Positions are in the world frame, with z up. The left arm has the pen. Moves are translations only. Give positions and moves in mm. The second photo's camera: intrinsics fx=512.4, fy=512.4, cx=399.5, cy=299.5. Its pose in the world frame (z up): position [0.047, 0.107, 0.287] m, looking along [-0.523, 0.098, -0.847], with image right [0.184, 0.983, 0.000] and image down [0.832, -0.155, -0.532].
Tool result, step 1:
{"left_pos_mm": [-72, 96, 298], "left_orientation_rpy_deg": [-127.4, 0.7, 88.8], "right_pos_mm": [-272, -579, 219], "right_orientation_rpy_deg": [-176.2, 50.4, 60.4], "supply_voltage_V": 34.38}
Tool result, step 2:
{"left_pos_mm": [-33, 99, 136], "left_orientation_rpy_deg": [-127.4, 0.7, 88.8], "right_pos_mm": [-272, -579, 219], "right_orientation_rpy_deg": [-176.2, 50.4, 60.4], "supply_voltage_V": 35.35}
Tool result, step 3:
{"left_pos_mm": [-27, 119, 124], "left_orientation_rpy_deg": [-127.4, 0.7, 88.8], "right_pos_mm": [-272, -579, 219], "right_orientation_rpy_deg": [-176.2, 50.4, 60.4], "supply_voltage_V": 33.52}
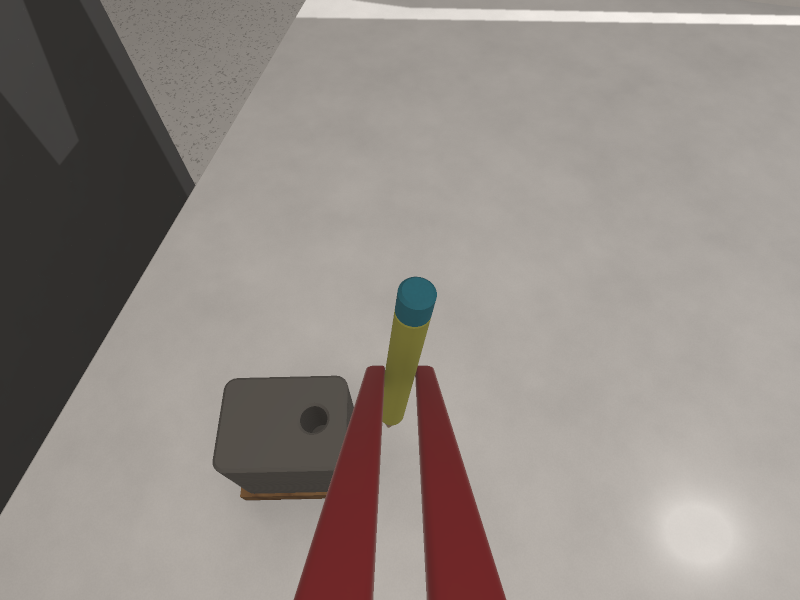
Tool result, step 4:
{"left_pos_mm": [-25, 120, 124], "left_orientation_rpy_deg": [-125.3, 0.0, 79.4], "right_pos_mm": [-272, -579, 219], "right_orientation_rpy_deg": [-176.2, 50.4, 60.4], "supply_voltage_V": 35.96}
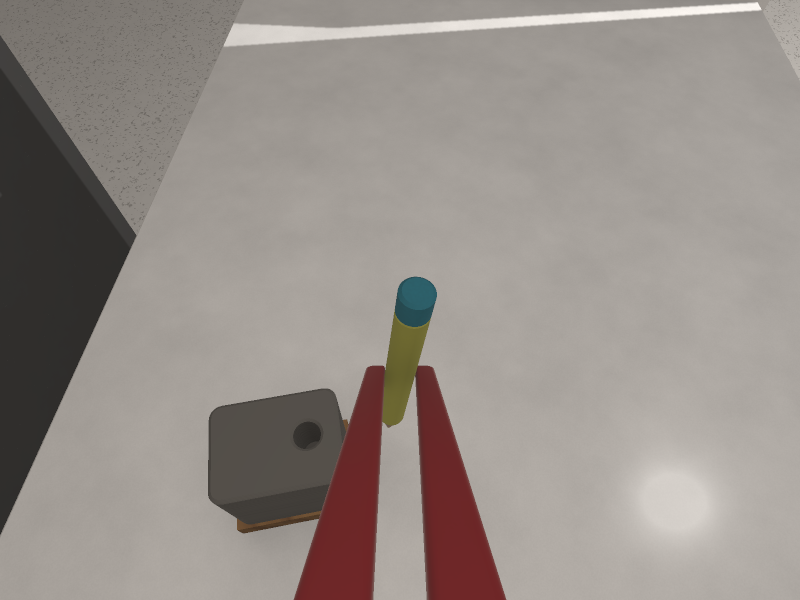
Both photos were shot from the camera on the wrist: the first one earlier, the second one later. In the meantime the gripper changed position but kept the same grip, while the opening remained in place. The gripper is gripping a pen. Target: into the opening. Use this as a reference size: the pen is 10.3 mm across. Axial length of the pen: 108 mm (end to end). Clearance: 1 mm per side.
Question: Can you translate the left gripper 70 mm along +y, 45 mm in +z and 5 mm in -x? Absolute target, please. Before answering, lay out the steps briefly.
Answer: Now at [-25, 120, 124]
Move by [-5, 70, 45]
x: -25 - 5 = -30
y: 120 + 70 = 190
z: 124 + 45 = 169
=> [-30, 190, 169]
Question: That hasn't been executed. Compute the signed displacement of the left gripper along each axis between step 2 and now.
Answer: [8, 21, -12]
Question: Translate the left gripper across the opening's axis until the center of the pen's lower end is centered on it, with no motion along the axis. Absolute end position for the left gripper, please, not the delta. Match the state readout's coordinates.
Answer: [-30, 84, 124]
